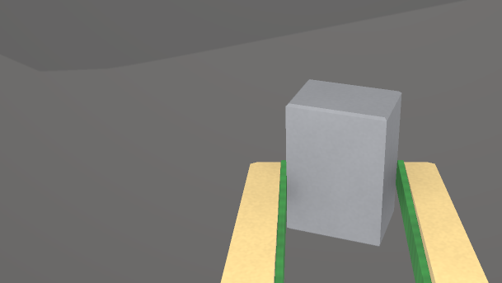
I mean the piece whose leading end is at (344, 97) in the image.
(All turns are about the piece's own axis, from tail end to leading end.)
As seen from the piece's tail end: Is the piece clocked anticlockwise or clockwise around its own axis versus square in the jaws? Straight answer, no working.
Anticlockwise

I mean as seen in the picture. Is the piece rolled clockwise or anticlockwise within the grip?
Clockwise

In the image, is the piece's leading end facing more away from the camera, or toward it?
Toward
